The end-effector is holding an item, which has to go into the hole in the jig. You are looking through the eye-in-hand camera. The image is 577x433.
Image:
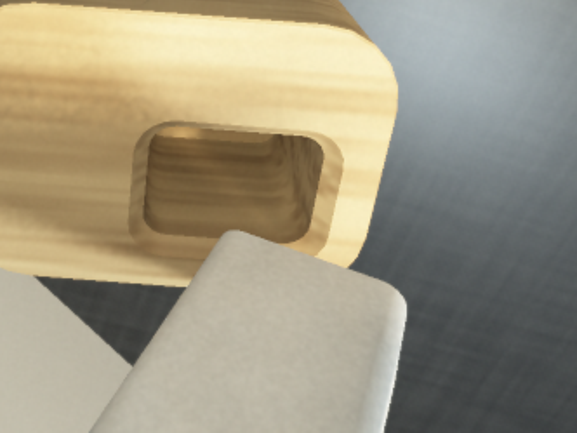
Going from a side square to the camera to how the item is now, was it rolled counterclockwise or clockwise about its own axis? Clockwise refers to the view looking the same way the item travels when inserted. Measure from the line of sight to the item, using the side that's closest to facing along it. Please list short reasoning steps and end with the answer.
Across its leading end, its midline runs from [225, 274] to [394, 340]
Square to the camera, that would run from [228, 261] to [389, 354]
So it's rolled about 12° counterclockwise
Answer: Counterclockwise
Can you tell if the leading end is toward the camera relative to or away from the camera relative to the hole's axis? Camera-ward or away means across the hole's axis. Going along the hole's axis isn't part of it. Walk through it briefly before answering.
Leading end at [304, 305], hole at [233, 196]
Gap along the axis ≈ 9.5 mm
Pushed straight in, it lands at [289, 250]
Its miss has a component of 63.2 px away from the camera
Scale that way ≈ 6.15 px/mm
Offset = 63.2 / 6.15 = 10.3 mm
Answer: Away
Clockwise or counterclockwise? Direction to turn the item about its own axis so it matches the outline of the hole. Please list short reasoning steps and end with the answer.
Across its leading end, its midline runs from [225, 274] to [394, 340]
Matched to the hole, that would run from [226, 269] to [392, 346]
So it's rolled about 5° counterclockwise
Answer: Clockwise
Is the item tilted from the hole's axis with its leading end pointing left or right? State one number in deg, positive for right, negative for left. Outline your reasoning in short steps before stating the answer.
Leading end at [304, 305]
10 mm back along its center line: [277, 368]
If it were straight, that would be at [325, 379]
The difference has a component of 43.9 px left
At about 9.44 px/mm, that's 43.9 / 9.44 = 4.7 mm
Its rear end leans asin(4.7 / 10) = 28° that way, so its leading end points right
Answer: 28
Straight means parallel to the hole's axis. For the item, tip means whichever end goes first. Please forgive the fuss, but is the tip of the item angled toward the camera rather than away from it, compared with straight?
No
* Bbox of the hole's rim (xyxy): [141, 132, 332, 255]
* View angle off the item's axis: 45°
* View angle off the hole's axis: 37°
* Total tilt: 29°
